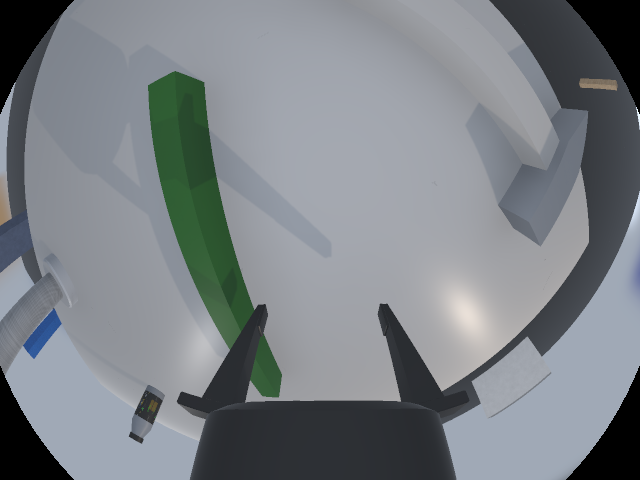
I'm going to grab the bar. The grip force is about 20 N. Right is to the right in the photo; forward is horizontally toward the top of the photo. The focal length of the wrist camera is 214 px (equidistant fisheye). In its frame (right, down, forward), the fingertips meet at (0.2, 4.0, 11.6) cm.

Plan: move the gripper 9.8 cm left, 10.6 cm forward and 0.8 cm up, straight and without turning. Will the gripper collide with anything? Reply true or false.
true

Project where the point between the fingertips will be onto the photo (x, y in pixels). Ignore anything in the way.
(122, 132)
